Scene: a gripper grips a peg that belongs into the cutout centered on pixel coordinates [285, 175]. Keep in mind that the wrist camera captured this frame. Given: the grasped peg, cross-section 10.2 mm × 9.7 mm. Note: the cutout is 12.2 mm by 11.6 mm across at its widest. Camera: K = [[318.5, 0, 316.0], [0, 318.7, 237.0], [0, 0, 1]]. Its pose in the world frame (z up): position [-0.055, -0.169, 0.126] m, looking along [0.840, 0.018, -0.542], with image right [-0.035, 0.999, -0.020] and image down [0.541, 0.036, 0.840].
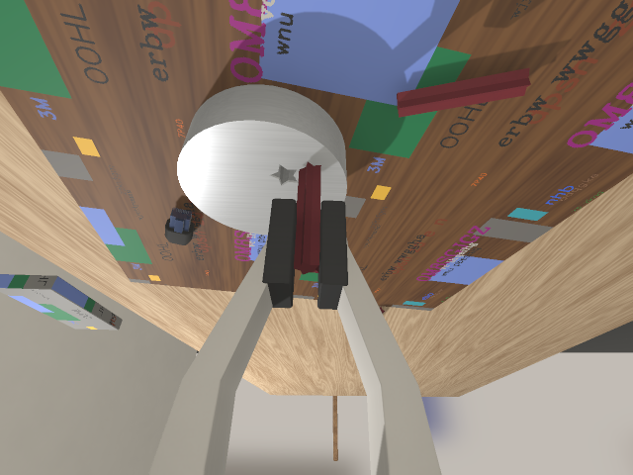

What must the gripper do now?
Move the peg 11.2 mm left and 6.3 mm farther from the camera. Then push it straight in.

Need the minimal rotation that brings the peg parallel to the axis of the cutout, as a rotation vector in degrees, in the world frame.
[0, 0, 0]

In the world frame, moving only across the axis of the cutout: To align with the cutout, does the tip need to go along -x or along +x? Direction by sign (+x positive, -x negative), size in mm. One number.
5.6

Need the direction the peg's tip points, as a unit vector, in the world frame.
[0.00, 0.00, -1.00]

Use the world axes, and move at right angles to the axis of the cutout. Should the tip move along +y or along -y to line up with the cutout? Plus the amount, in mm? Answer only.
11.6 mm -y

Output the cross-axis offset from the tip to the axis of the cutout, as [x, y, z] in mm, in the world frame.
[5.6, -11.6, 0.0]
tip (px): (311, 170)
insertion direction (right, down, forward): [0.02, -0.84, 0.54]
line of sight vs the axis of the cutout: 47°
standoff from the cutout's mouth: 1.3 mm
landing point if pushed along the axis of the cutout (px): (311, 168)
